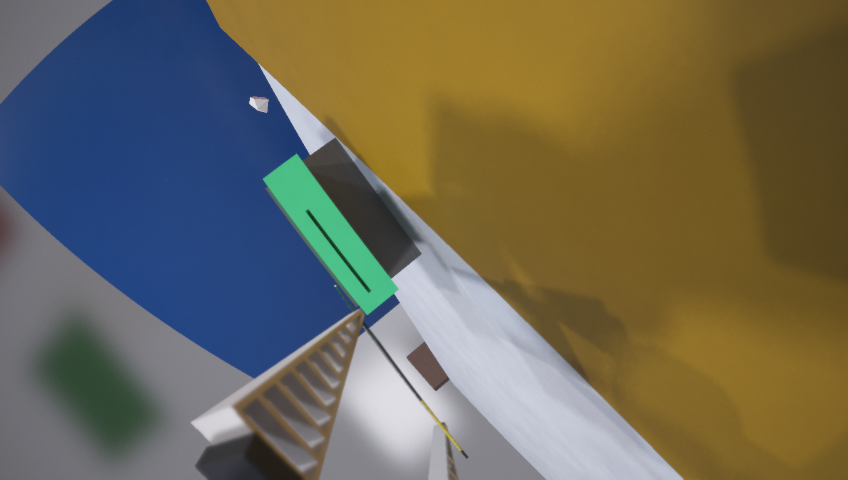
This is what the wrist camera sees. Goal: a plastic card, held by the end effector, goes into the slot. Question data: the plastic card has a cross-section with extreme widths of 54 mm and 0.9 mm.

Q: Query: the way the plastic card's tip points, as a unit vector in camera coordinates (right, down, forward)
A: [-0.35, -0.08, 0.93]
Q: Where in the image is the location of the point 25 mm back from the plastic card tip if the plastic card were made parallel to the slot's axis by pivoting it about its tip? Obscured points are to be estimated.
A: (374, 341)
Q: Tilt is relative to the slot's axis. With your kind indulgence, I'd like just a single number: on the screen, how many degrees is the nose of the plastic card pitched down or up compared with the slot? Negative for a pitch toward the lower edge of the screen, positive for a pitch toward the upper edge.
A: +4°
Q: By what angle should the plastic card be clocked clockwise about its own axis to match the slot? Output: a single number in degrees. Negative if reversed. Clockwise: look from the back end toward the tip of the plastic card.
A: -4
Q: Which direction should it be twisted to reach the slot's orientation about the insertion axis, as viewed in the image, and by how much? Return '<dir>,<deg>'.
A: counterclockwise,4
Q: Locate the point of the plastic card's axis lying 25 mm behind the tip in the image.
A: (377, 344)
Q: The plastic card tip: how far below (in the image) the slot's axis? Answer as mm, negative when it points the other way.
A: 37.5
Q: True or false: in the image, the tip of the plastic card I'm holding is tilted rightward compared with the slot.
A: False
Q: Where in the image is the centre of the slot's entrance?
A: (338, 251)
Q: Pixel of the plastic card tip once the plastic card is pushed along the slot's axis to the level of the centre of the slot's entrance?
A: (360, 320)
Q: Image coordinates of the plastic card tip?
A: (365, 329)
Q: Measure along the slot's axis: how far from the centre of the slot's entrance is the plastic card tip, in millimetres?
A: Unclear when looking along the axis: about 3 to 25 mm. A look from the side would help.
